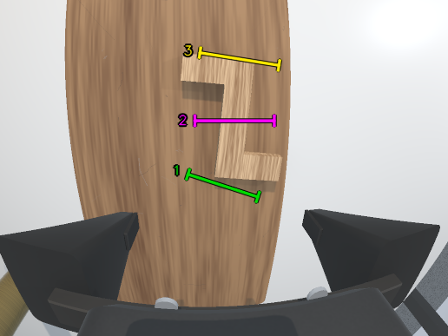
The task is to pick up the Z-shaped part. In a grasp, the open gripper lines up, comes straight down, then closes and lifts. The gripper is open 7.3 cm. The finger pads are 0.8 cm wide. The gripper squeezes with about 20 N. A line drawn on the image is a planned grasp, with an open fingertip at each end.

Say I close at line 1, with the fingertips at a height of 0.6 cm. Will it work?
No.
